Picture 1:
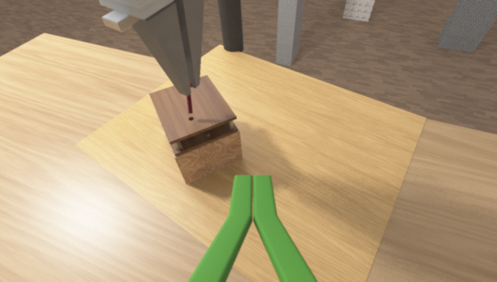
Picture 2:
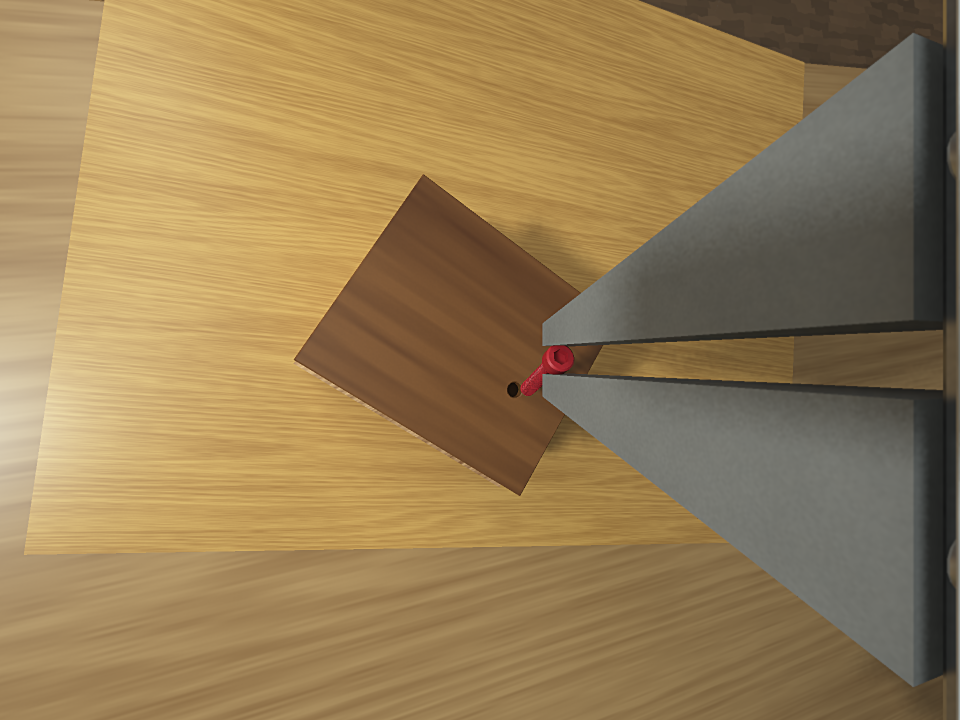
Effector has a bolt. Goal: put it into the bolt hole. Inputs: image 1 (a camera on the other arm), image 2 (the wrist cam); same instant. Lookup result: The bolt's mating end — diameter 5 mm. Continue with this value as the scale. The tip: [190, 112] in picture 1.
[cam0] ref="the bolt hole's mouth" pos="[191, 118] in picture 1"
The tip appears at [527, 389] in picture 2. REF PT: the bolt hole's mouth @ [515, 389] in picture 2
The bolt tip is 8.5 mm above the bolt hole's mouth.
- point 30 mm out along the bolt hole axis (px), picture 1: [184, 96]
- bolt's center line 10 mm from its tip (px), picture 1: [189, 103]
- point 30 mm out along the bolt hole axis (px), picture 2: [553, 392]
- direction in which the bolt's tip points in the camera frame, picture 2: [-0.18, 0.32, 0.93]
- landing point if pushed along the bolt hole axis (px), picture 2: [517, 388]
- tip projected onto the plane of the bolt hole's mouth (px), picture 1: [192, 118]
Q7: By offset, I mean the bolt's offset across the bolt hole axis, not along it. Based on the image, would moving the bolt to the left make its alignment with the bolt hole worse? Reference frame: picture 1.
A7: No
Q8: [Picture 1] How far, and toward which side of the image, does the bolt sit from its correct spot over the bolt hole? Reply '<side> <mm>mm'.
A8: right 1.0mm
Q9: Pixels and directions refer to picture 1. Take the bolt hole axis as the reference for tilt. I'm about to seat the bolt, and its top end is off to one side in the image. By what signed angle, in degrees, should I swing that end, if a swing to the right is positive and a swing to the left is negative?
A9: -9°
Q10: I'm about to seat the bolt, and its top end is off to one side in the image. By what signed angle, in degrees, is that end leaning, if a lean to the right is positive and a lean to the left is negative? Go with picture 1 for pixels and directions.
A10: 9°
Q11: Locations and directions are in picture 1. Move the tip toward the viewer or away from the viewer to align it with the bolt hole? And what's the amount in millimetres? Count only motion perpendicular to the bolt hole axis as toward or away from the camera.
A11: 0.5 mm away
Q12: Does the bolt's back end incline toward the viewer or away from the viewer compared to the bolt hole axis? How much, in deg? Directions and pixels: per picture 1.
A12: 15° away
